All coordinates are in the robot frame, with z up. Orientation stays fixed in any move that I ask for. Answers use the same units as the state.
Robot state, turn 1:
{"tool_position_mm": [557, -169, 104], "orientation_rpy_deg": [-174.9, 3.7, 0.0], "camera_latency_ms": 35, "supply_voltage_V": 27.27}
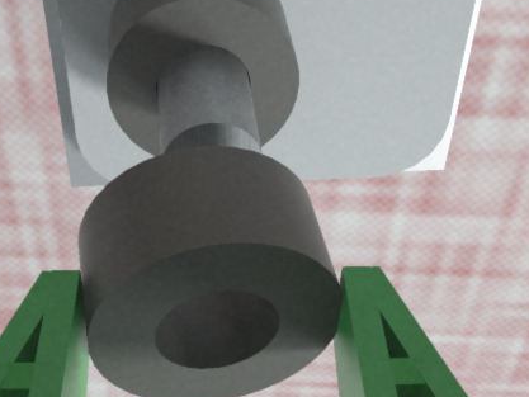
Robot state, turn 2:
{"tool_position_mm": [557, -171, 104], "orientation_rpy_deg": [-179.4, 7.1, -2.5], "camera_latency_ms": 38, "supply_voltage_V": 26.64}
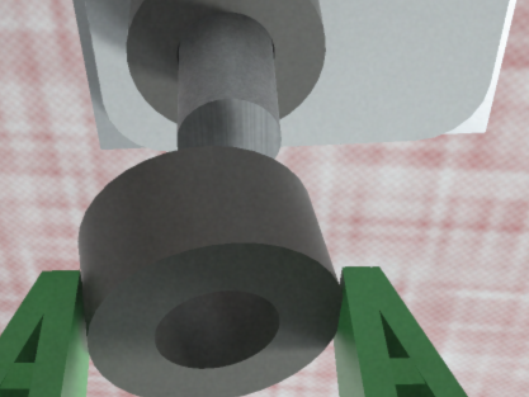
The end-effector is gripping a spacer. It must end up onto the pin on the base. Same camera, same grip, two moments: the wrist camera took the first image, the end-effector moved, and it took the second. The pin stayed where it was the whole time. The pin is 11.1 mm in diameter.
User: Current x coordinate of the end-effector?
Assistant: 557

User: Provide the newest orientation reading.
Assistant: [-179.4, 7.1, -2.5]

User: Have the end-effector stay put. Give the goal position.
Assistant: [557, -171, 104]
